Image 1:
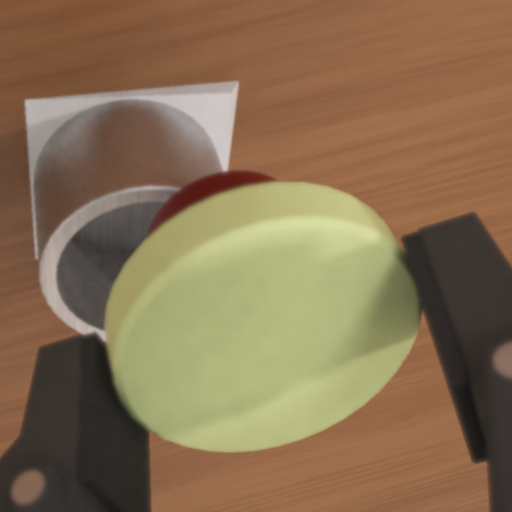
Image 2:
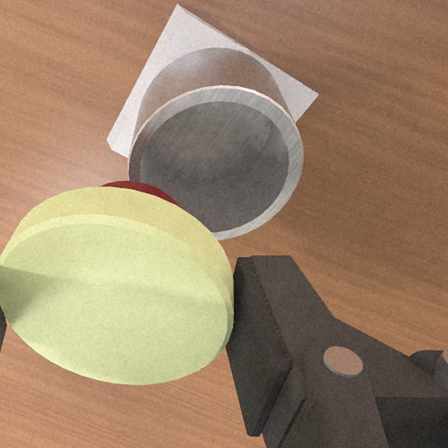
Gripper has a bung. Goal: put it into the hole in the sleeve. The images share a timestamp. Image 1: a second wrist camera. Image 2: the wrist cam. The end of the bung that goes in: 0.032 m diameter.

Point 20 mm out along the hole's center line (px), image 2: (215,224)
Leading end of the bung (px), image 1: (224,239)
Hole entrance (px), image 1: (145,273)
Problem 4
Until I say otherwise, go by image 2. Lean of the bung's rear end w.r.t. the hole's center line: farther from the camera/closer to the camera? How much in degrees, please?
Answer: Farther, 1 deg
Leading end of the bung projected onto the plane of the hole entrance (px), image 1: (212,198)
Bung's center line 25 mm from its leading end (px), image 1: (268,344)
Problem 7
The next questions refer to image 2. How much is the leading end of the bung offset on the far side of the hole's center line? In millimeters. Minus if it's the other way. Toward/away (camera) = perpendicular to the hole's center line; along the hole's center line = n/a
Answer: 8.9
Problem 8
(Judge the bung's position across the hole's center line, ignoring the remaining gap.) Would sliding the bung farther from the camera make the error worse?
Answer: Yes
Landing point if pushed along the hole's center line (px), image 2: (135,205)
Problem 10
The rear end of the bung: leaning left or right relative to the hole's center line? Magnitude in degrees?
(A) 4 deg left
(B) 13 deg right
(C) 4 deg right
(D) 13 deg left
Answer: A
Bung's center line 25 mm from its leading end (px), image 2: (109,311)
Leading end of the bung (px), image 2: (130,231)
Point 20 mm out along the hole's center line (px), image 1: (161,352)
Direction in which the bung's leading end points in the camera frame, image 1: [-0.19, -0.64, 0.74]
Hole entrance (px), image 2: (211,174)
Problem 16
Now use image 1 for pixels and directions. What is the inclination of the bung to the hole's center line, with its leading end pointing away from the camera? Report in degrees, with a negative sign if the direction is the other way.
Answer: 2
